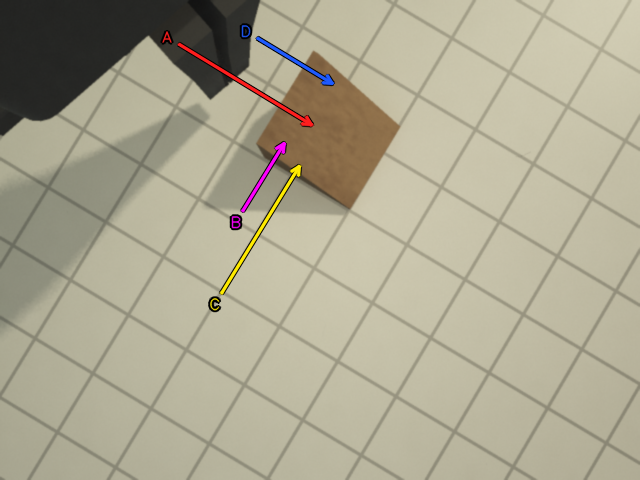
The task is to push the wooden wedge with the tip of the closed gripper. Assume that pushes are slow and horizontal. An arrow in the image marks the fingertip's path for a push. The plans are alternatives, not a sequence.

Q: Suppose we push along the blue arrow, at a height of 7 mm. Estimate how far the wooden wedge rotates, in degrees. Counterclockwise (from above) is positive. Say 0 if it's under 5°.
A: -28

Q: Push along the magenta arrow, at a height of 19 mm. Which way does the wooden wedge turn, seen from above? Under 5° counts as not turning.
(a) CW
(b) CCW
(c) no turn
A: a
